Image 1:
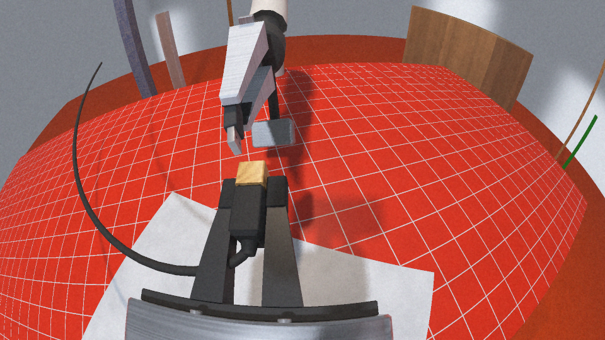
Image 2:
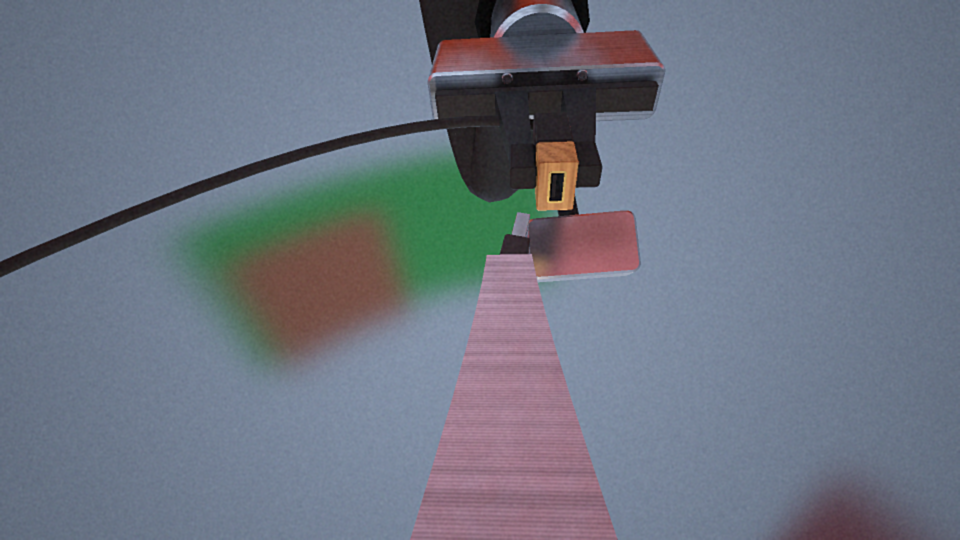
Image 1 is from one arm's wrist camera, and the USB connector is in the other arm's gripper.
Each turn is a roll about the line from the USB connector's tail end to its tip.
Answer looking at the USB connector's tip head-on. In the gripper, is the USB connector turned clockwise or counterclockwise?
counterclockwise
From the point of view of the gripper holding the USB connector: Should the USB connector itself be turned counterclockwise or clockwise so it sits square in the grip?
counterclockwise
